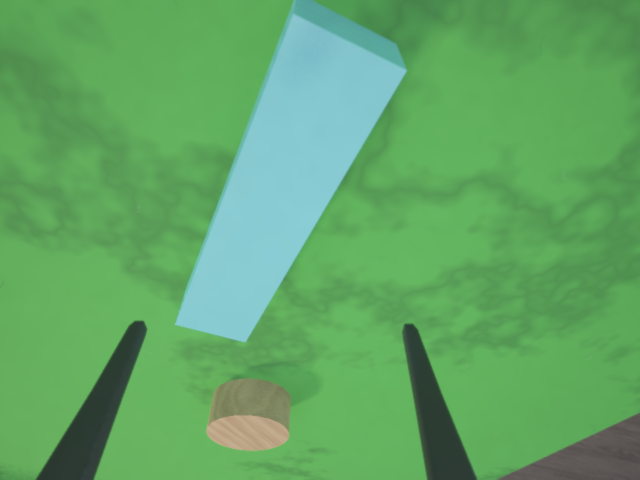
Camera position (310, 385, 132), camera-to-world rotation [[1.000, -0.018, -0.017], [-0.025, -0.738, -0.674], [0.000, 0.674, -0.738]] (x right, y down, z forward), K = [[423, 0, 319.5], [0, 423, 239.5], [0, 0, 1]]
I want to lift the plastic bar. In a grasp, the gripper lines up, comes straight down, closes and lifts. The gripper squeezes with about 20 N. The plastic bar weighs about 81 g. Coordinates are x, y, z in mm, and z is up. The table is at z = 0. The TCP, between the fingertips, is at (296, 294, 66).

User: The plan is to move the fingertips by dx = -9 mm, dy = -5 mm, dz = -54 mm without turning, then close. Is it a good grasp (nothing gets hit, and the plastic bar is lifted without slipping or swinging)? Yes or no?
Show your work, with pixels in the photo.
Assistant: Open fingertips: (171, 212) and (356, 215)
Their height above the table: 12 mm
Way in: clear.
The fingers overlap it by 9 mm from their tips.
Width at the pads: 36 mm
Once gripped, the pads press on it about 25° from head-on.
Weight: about 81 g
Center of mass: (264, 210), 1 mm horizontally from the middle of where it's gripped
The pads can hold that.
Answer: Yes

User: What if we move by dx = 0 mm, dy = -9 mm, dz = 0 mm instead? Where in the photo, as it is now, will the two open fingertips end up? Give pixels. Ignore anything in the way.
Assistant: (156, 345) and (399, 348)

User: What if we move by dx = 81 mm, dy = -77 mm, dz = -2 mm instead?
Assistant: (417, 437) and (590, 439)
